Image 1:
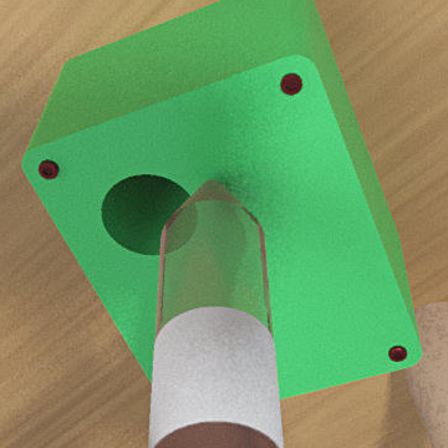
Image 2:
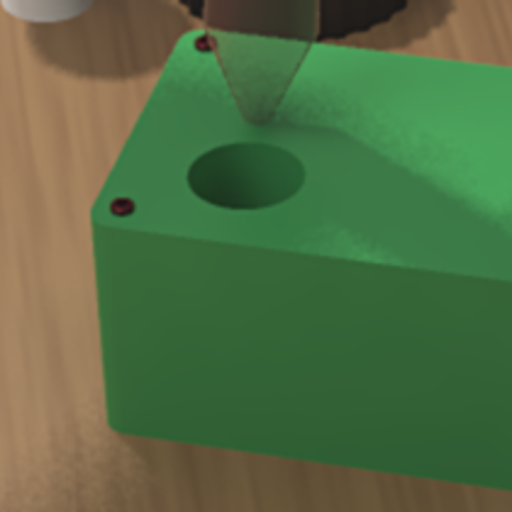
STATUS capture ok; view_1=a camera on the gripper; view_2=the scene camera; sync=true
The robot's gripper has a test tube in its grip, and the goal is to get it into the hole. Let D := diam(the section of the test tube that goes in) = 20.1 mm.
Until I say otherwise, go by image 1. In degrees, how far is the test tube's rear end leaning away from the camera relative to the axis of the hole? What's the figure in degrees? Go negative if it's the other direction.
2.1

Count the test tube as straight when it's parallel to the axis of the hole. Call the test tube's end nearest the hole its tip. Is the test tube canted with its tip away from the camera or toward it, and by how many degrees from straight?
Tip toward the camera, 2.1°

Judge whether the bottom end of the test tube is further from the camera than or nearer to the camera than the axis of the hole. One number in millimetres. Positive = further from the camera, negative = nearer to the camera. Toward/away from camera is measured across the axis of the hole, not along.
-10.0

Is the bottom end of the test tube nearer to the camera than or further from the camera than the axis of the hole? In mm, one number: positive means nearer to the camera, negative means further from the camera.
10.0

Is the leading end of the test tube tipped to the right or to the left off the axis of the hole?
Left

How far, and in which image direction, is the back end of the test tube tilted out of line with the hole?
3.7° to the right
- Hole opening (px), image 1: [149, 216]
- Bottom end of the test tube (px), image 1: [212, 189]
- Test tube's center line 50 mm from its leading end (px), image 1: [214, 360]
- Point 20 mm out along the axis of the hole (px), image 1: [138, 271]
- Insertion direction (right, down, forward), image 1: [0.07, -0.58, 0.81]
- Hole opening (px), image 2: [246, 175]
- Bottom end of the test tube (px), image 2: [256, 117]
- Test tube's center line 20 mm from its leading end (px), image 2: [261, 18]
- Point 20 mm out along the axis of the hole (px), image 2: [242, 76]
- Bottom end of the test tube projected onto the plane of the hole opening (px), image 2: [256, 125]
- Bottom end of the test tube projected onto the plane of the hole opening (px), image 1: [212, 185]

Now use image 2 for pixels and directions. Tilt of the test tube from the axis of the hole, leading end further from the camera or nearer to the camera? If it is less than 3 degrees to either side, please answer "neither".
neither
